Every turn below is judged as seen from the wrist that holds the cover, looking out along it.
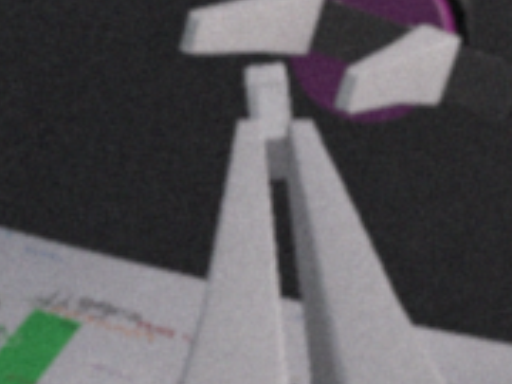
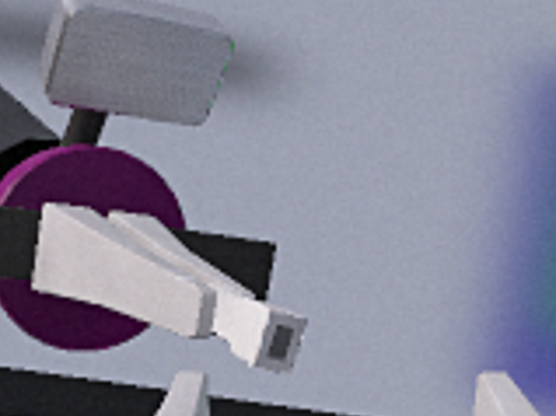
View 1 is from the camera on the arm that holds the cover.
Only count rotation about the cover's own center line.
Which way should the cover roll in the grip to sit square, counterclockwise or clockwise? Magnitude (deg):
7.2 deg clockwise
